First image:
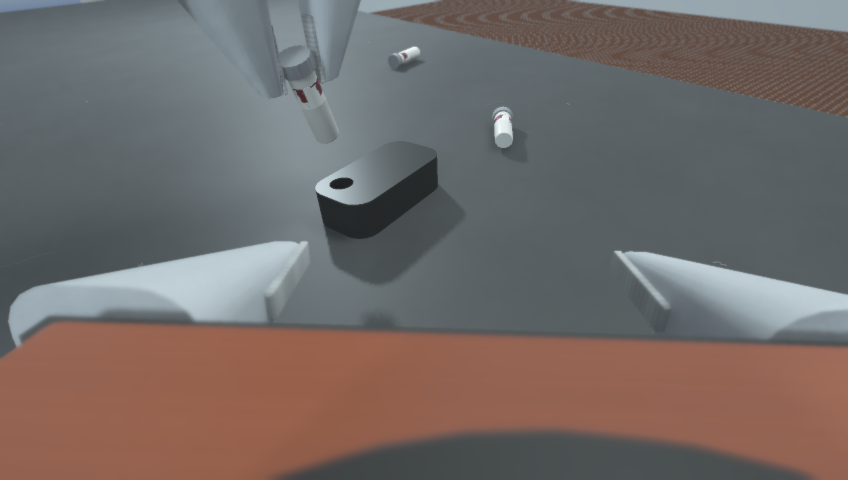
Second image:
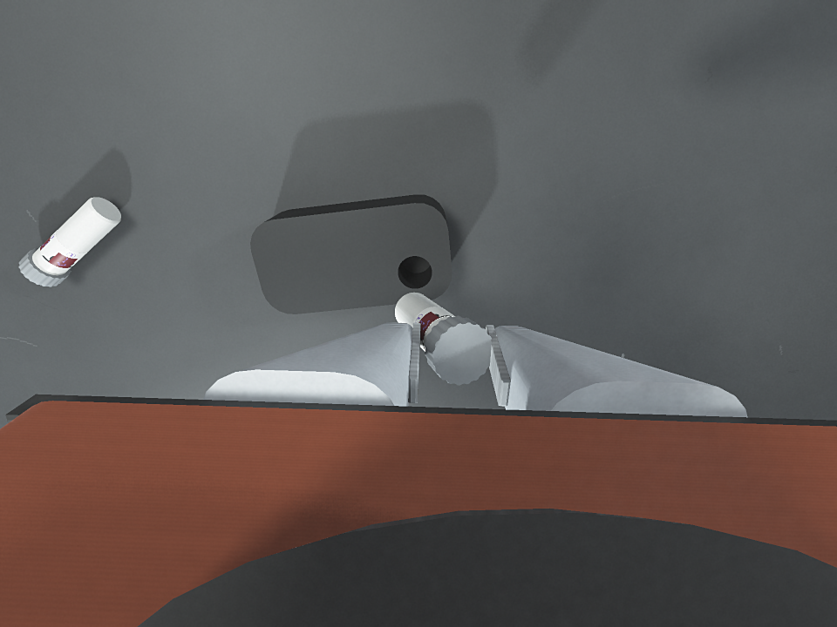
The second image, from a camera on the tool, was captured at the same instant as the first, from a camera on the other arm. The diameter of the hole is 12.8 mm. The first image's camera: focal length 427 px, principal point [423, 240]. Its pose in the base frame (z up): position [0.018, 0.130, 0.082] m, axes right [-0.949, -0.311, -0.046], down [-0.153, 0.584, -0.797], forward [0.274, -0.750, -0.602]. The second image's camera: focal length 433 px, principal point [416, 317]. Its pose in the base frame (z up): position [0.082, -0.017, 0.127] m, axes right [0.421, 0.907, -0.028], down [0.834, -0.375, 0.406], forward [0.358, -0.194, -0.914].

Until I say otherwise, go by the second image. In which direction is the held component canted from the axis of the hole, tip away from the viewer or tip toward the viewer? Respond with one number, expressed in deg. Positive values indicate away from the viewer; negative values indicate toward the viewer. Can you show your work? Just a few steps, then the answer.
Tip at [412, 310]
30 mm back along its center line: [443, 337]
If it were straight, that would be at [408, 355]
The difference has a component of 18.0 px toward the viewer
At about 3.43 px/mm, that's 18.0 / 3.43 = 5.2 mm
Its back end leans asin(5.2 / 30) = 10° that way, so its tip points away from the viewer
Answer: 10
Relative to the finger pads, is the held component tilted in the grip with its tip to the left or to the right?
left
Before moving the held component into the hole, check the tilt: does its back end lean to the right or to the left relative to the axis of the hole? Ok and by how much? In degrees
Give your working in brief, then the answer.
Tip at [412, 310]
30 mm back along its center line: [443, 337]
If it were straight, that would be at [408, 355]
The difference has a component of 33.7 px to the right
At about 3.86 px/mm, that's 33.7 / 3.86 = 8.7 mm
Its back end leans asin(8.7 / 30) = 17° that way, so its tip points to the left
Answer: right, 17°
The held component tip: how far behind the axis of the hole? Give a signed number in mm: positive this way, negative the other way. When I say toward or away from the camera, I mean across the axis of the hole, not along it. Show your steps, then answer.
The second image: tip at [412, 310], hole at [414, 272]
The first image: tip at [327, 135], hole at [341, 183]
Let g be the gap along the axis, d the offset away from the second image's camera, and s the offset to the right in the second image
s ≈ 0.4 mm
In the second image it looks 12.1 mm out along the axis: 0.31 g + 0.95 d = 12.1
In the first image it looks 24.0 mm out along the axis: 0.88 g + 0.42 d - 0.22 s = 24.0
Solving: g = 25.2 mm, d = 4.5 mm
Answer: 4.5
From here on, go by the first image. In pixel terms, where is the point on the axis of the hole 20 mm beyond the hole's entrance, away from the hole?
[334, 147]
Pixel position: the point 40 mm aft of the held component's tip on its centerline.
[295, 63]
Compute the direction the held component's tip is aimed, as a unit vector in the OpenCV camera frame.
[0.14, 0.55, 0.82]
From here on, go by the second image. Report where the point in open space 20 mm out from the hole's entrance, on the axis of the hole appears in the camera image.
[413, 291]
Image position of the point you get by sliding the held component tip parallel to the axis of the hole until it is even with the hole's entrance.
[414, 284]
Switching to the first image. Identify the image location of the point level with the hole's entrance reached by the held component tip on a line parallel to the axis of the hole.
[336, 180]
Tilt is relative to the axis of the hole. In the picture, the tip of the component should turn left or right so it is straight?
left
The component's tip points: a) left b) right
b
